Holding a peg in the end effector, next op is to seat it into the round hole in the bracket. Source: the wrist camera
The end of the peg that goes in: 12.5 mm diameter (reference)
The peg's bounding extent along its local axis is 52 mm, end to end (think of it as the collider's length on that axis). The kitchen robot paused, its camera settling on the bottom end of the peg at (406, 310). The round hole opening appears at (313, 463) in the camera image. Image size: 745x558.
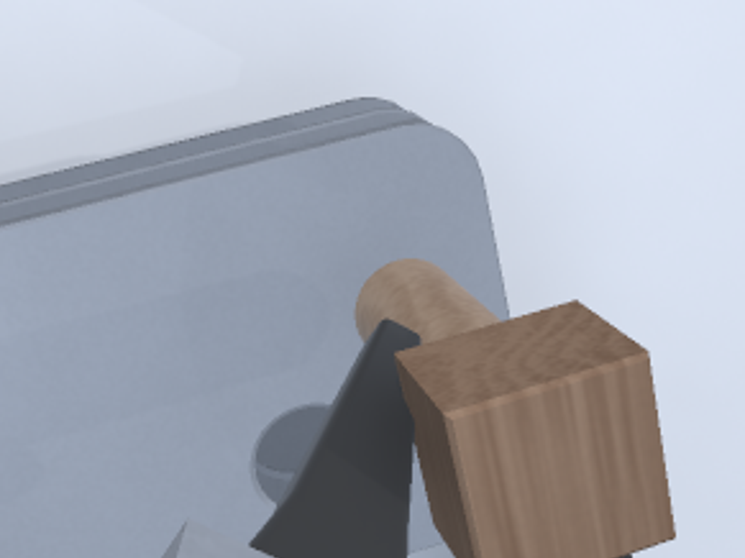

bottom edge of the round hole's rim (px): (316, 515)
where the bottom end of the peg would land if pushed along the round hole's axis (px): (388, 290)
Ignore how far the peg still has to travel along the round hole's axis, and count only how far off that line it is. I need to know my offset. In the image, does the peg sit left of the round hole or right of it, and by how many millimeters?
Right of it, 10.2 mm
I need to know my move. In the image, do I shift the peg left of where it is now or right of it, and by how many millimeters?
Left of it, 10.2 mm
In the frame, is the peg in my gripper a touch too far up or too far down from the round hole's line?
up
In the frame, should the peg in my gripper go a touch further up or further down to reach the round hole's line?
down
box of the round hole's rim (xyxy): [256, 409, 370, 516]
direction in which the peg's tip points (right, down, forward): [-0.31, -0.33, 0.89]
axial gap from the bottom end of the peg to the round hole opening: 8.7 mm
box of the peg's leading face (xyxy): [359, 263, 452, 355]
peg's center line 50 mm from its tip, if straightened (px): (560, 473)
